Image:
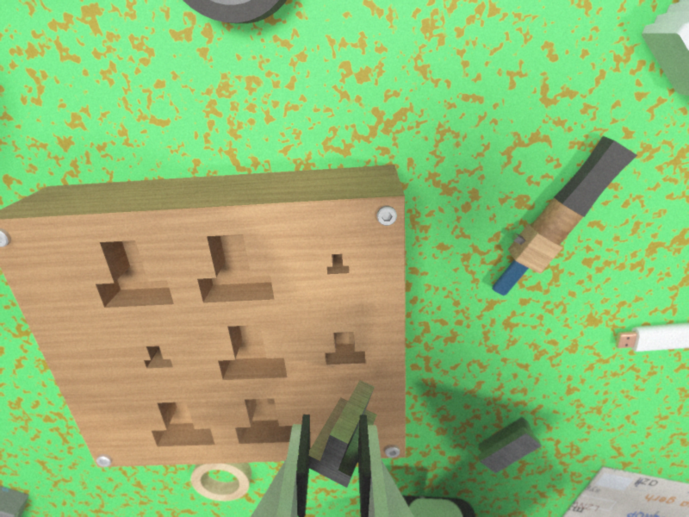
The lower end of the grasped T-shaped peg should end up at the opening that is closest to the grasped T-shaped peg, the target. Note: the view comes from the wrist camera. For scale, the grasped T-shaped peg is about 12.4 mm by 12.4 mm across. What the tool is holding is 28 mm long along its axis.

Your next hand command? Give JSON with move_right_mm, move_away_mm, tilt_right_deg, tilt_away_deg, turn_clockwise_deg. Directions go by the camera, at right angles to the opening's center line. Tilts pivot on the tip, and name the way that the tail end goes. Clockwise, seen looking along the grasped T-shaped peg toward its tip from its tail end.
{"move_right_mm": -5.4, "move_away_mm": -1.5, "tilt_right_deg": 17, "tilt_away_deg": 13, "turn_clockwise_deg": -19}
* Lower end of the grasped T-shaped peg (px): (361, 399)
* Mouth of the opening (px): (344, 349)
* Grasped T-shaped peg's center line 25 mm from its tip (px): (335, 451)
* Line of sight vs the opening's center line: 39°
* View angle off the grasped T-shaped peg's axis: 35°
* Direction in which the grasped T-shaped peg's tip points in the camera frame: [0.30, -0.23, 0.92]

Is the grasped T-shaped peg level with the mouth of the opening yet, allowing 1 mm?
No
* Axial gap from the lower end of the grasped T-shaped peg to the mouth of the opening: 22.3 mm
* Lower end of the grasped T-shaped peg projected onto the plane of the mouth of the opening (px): (359, 352)
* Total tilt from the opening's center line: 21°
